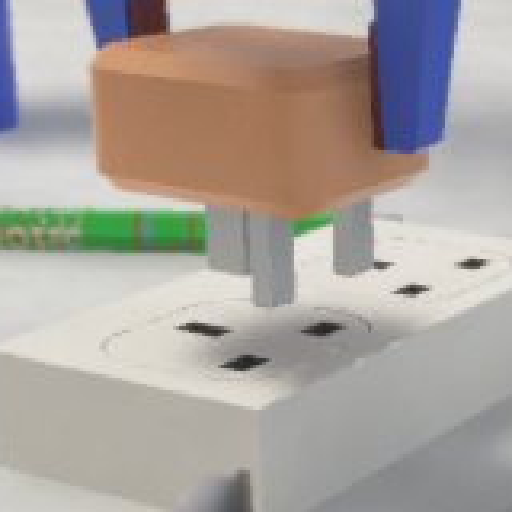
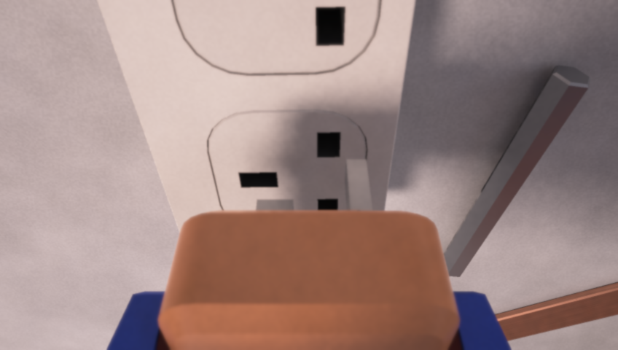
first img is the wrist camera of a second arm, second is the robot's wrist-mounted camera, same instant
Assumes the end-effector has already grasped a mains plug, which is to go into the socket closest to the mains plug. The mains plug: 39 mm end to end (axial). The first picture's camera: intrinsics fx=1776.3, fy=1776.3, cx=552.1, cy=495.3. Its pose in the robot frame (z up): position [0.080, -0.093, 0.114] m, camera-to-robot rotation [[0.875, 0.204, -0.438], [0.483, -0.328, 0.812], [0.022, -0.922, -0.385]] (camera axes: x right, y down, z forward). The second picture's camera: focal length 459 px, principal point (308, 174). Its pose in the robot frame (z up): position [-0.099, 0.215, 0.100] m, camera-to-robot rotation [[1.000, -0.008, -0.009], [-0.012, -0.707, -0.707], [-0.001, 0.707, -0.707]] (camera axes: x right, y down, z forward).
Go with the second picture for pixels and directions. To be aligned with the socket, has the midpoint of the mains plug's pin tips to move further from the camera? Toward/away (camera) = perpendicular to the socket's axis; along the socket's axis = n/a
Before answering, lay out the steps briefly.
The second picture: leading end at (309, 203), socket at (289, 179)
The first picture: leading end at (269, 279), socket at (239, 336)
Let g be the gap along the axis, d the offset away from the second picture's camera, and s the offset to the right in the second picture
s ≈ 4.8 mm
In the second picture it looks 5.2 mm out along the axis: 0.71 g + 0.7 d - 0.02 s = 5.2
In the first picture it looks 9.4 mm out along the axis: 0.95 g - 0.23 d - 0.2 s = 9.4
Solving: g = 10.2 mm, d = -2.8 mm
Answer: Yes
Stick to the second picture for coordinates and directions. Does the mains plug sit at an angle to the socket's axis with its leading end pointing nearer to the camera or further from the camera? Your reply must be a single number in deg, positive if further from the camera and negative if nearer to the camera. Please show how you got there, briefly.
If it were straight, the mains plug would be seen about 49° from end-on
It's seen about 49° from end-on
Its back end leans 49 - 49 = 0°
Answer: 0
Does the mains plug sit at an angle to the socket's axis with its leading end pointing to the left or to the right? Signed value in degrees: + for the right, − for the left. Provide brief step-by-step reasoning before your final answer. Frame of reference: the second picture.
Leading end at (309, 203)
30 mm back along its center line: (308, 330)
If it were straight, that would be at (308, 330)
The difference has a component of 0.0 px to the left
At about 5.61 px/mm, that's 0.0 / 5.61 = 0.0 mm
Its back end leans asin(0.0 / 30) = 0° that way
Answer: 0
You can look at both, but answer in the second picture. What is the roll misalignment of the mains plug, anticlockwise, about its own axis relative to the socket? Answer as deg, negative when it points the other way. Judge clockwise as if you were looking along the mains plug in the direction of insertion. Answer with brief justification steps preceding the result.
Across its leading end, its midline runs from (257, 203) to (360, 203)
Matched to the socket, that would run from (257, 204) to (360, 203)
So it's rolled about 1° clockwise
Answer: -1
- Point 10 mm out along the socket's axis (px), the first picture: (236, 279)
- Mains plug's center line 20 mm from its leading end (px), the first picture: (264, 160)
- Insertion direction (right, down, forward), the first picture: [-0.02, 0.92, 0.39]
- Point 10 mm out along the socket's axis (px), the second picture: (287, 210)
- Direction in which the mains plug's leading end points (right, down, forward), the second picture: [0.00, -0.71, 0.71]
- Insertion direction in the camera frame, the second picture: [0.00, -0.71, 0.71]
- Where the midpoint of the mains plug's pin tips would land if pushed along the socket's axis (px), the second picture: (309, 171)
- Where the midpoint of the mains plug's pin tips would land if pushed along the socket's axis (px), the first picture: (271, 337)
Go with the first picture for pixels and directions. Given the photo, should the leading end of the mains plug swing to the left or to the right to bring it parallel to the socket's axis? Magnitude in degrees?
0 degrees
